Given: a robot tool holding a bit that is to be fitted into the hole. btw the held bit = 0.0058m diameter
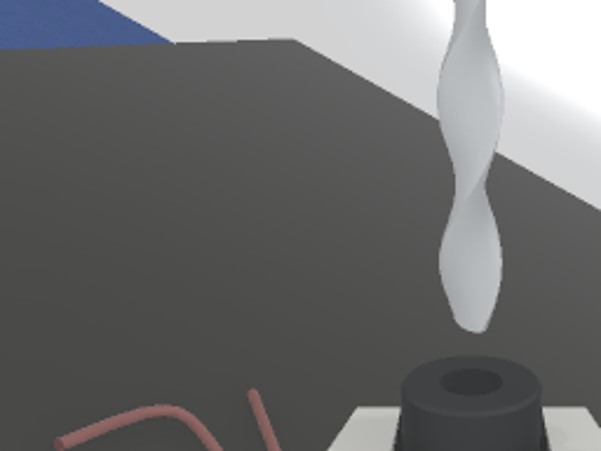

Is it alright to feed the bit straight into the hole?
Yes. It's lined up and straight, so guide it straight in.
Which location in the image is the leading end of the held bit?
(470, 321)
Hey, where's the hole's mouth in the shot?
(471, 381)
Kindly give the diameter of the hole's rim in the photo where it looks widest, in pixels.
64 px
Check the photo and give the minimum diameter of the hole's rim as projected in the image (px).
27 px
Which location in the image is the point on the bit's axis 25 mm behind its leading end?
(470, 45)
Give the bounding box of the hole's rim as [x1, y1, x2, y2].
[439, 368, 503, 395]
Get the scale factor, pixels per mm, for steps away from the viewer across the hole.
4.3
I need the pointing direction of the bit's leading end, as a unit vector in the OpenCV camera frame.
[0.00, 0.90, 0.43]
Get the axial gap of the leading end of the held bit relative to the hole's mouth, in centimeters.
0.62 cm
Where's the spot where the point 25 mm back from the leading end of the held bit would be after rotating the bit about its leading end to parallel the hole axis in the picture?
(470, 45)
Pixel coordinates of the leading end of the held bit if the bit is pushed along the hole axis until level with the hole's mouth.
(470, 381)
